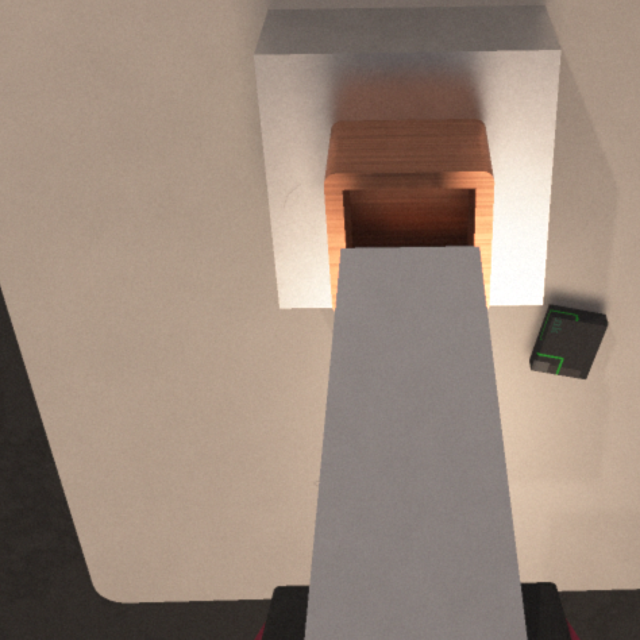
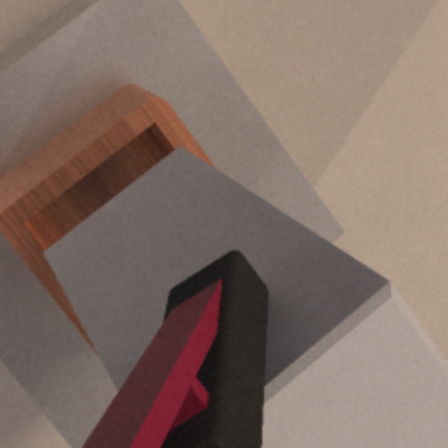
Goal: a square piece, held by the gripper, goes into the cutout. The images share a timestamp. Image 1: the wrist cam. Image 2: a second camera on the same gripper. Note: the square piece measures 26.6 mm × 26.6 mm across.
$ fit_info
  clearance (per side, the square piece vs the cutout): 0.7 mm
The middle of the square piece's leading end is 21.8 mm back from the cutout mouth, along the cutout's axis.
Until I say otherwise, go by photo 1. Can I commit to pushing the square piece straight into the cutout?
Yes. It's lined up and straight, so push it straight in.

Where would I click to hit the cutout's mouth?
[410, 246]

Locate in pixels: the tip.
[411, 302]

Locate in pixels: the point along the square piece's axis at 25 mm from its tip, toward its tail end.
[412, 380]

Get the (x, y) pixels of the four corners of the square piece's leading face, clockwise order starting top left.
[345, 249], [474, 247], [472, 351], [351, 353]

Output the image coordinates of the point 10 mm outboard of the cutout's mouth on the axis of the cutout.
[410, 271]

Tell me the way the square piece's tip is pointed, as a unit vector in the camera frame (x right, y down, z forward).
[0.00, -0.57, 0.82]

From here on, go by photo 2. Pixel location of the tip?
[161, 262]

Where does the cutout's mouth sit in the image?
[137, 234]

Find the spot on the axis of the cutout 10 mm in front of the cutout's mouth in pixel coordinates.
[148, 246]

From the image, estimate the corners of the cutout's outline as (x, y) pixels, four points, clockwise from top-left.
[23, 223], [155, 121], [246, 245], [120, 347]

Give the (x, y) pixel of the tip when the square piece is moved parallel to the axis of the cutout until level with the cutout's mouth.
[136, 235]

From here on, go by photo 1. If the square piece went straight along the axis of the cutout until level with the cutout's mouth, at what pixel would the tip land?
[410, 245]
